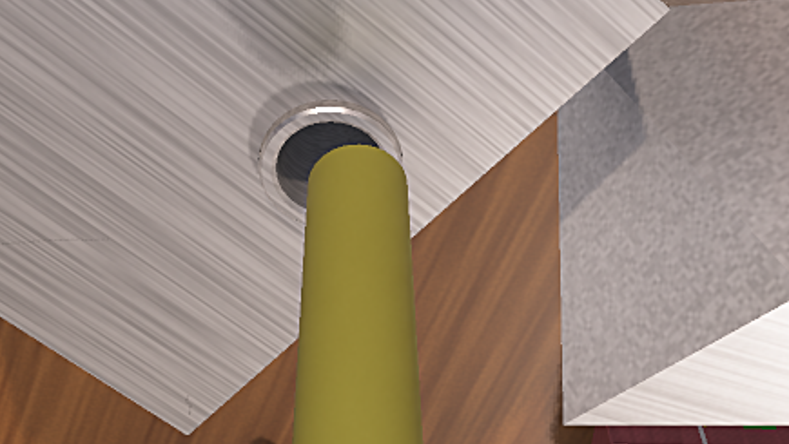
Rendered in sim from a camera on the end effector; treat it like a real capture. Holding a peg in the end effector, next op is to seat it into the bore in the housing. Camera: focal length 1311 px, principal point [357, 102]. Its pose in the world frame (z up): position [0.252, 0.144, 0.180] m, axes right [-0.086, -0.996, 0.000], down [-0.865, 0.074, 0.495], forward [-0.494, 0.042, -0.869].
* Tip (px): [357, 187]
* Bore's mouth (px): [330, 171]
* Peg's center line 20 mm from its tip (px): [357, 302]
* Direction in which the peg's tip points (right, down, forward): [0.00, -0.50, 0.87]
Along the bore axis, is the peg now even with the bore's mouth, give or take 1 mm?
No
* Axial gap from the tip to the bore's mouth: 7.6 mm
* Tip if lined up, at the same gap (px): [329, 208]
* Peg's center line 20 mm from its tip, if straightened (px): [357, 302]
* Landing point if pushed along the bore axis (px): [357, 150]
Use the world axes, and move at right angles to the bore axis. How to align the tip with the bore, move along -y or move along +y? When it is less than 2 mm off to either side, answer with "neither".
+y
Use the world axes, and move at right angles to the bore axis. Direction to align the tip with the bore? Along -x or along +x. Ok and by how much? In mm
2.6 mm -x
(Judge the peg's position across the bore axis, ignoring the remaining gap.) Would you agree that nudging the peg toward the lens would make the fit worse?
Yes
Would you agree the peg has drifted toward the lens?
Yes
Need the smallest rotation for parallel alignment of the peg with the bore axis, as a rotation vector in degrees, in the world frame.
[0, 0, 0]
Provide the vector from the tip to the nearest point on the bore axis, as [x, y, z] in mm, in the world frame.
[-2.6, 3.4, 0.0]
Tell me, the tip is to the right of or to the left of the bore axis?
Right
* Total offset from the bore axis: 4.2 mm
